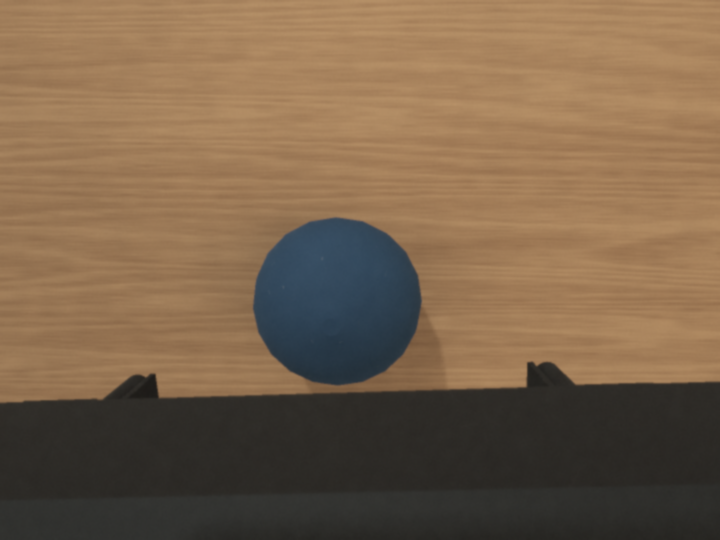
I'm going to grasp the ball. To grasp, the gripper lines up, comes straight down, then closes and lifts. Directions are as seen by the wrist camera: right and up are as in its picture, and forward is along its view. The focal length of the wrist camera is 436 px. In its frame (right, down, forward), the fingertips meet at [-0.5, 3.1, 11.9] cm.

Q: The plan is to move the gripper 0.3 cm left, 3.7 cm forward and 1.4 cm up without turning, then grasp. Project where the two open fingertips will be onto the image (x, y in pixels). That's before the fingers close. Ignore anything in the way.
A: [197, 321] and [478, 311]

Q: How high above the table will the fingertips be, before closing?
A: 5.6 cm

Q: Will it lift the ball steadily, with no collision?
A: No.
